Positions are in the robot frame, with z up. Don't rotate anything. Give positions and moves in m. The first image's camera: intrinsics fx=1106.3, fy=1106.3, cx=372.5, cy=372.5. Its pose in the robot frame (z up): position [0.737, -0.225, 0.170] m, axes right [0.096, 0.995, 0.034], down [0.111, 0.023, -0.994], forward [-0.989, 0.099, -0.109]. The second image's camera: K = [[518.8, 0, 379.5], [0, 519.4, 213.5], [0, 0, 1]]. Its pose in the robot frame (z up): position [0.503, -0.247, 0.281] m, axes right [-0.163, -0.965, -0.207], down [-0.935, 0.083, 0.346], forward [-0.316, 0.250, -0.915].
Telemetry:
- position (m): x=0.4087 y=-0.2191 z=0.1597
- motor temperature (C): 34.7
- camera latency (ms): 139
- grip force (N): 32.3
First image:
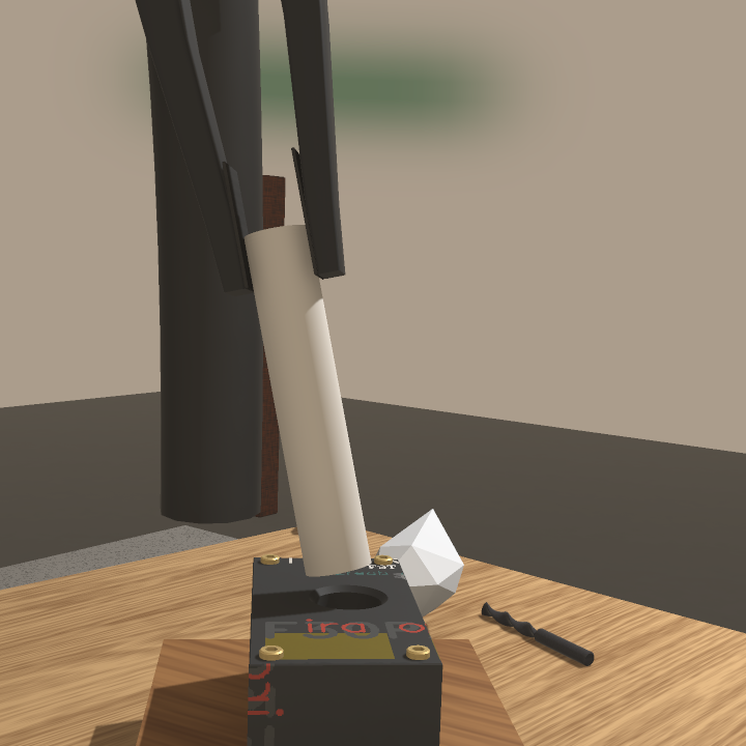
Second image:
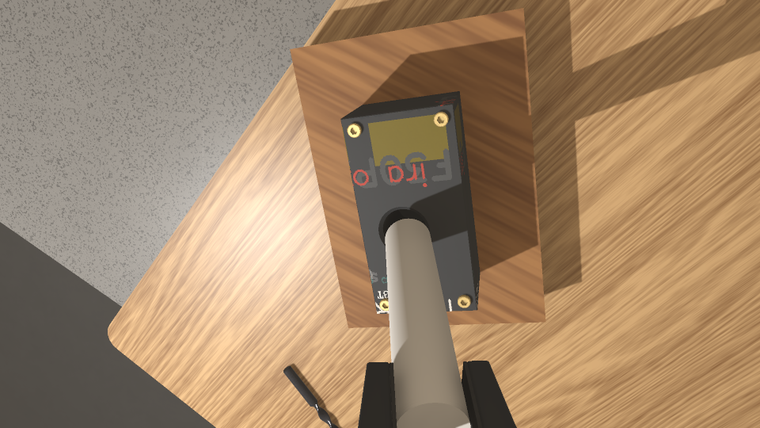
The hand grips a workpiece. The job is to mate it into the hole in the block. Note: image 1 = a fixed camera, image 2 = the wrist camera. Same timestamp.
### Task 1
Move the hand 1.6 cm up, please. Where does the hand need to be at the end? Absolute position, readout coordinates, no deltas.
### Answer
x=0.4087 y=-0.2191 z=0.1757

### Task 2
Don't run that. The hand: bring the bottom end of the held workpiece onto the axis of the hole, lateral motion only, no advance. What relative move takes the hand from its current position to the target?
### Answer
x=0.0002 y=0.0031 z=0.0000
